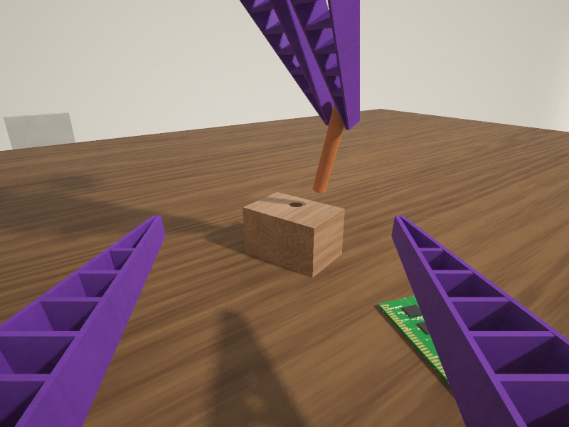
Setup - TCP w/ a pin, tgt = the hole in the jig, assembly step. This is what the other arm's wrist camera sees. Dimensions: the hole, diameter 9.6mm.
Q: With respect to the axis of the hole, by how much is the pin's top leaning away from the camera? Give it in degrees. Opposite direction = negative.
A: -19

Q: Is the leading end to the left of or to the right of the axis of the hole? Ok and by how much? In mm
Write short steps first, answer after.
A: Leading end at [318, 189], hole at [295, 204]
Gap along the axis ≈ 13.1 mm
Pushed straight in, it lands at [318, 207]
Its miss has a component of 22.4 px to the right
Scale that way ≈ 1.41 px/mm
Offset = 22.4 / 1.41 = 15.9 mm
=> right, 15.9 mm

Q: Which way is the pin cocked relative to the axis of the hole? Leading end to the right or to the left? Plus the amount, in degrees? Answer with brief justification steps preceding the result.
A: Leading end at [318, 189]
50 mm back along its center line: [336, 125]
If it were straight, that would be at [321, 115]
The difference has a component of 13.9 px to the right
At about 1.62 px/mm, that's 13.9 / 1.62 = 8.6 mm
Its top leans asin(8.6 / 50) = 10° that way, so its leading end points to the left
=> left, 10 deg

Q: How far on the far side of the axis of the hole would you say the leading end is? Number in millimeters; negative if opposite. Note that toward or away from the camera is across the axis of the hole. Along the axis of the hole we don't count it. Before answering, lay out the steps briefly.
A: Leading end at [318, 189], hole at [295, 204]
Gap along the axis ≈ 13.1 mm
Pushed straight in, it lands at [318, 207]
Its miss has a component of 2.3 px nearer to the camera
Scale that way ≈ 0.51 px/mm
Offset = 2.3 / 0.51 = 4.5 mm
=> -4.5
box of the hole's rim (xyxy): [289, 202, 302, 207]
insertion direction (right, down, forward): [0.00, 0.92, 0.38]
